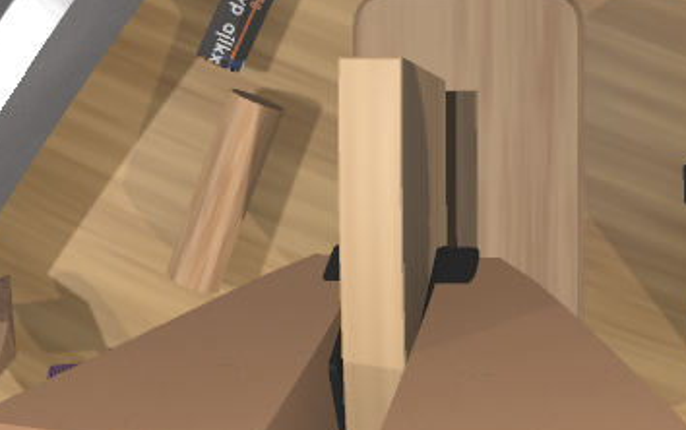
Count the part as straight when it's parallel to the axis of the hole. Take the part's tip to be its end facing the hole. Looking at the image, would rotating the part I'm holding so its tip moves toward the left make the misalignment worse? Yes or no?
Yes
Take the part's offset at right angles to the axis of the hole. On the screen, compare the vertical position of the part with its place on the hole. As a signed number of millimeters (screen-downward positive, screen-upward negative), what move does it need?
+2.9 mm
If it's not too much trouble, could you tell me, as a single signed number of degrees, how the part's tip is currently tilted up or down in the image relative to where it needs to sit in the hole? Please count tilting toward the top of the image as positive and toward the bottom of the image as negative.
-2°
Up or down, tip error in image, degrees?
Down 2°
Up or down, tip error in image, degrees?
Down 2°
